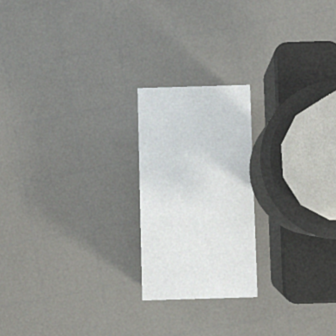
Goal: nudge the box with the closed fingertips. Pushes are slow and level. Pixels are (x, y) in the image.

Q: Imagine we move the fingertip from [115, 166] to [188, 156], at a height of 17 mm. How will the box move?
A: It slides, and turns clockwise by about 20° (seen from above).
